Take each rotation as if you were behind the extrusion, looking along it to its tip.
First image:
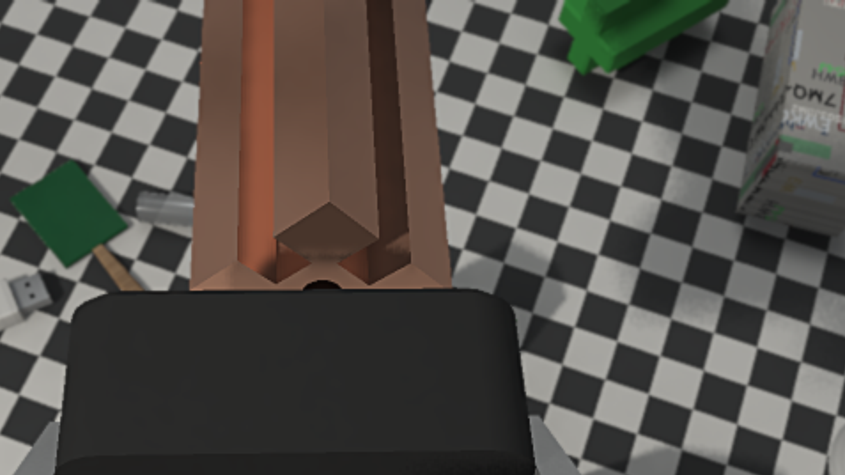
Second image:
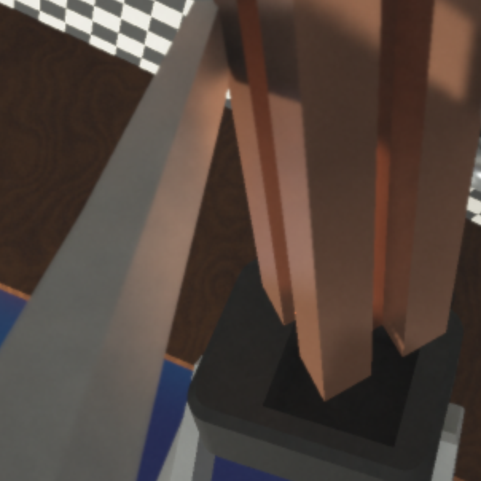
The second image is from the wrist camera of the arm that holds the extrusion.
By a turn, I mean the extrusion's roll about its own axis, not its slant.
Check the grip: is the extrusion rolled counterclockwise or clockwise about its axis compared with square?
counterclockwise

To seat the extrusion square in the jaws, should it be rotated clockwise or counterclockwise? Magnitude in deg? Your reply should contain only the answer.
clockwise, 29°

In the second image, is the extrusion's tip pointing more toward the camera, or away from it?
away

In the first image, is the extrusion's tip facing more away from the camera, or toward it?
toward
